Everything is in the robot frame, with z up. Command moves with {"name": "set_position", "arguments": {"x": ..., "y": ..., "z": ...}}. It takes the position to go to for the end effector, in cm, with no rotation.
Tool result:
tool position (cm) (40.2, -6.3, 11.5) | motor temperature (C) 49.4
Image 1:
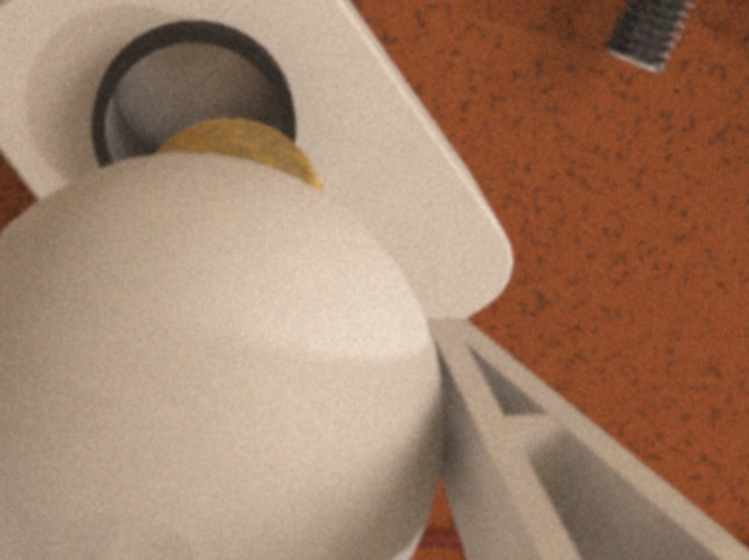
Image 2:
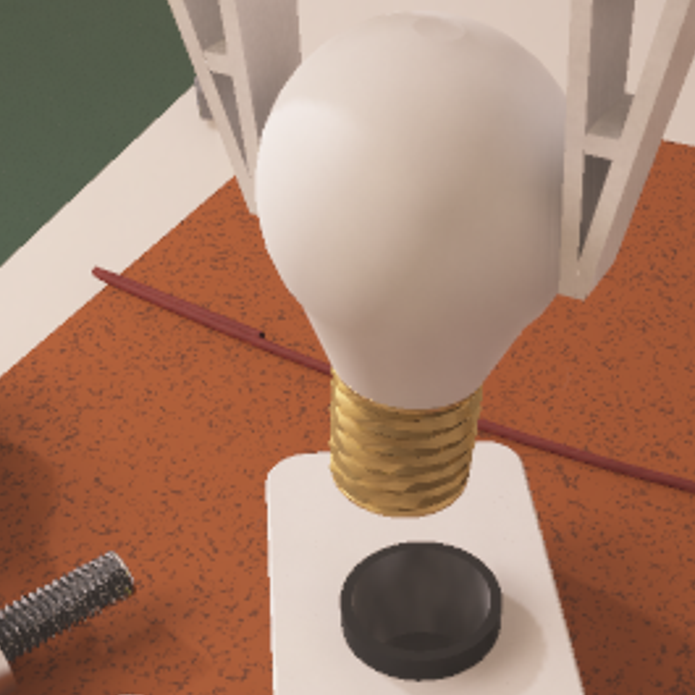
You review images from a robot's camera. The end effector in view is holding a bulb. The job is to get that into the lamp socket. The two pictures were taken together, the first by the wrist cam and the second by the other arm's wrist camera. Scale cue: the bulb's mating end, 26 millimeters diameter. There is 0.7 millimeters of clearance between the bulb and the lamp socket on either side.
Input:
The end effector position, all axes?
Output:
(40.2, -6.3, 11.5)

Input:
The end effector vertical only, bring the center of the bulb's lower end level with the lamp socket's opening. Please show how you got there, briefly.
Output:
Now at (40.2, -6.3, 11.5)
Move by (0.0, 0.0, -2.9)
x: 40.2 + 0.0 = 40.2
y: -6.3 + 0.0 = -6.3
z: 11.5 - 2.9 = 8.6
=> {"name": "set_position", "arguments": {"x": 40.2, "y": -6.3, "z": 8.6}}
